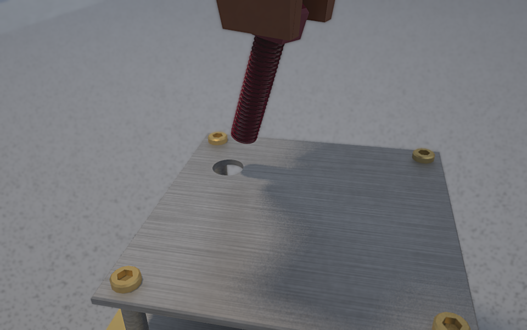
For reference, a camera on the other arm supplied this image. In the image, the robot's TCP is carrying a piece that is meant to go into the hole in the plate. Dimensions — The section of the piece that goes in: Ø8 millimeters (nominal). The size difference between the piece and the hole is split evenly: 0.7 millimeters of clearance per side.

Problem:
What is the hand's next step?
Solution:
Swing the piece's rear end 14° left and 11° farther from the camera, pivoting on its tip. Move the piece 5 mm left and 3 mm farther from the camera. Then push it straight in.
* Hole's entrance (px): [227, 167]
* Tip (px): [243, 135]
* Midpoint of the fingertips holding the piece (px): [278, 24]
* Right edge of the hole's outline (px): [243, 166]
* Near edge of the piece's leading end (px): [243, 144]
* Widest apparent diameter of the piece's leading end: 27 px
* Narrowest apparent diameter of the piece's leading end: 16 px
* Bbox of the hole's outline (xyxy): [212, 159, 243, 175]
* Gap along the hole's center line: 12 mm
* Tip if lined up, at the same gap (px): [225, 132]
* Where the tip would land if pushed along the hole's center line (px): [245, 171]
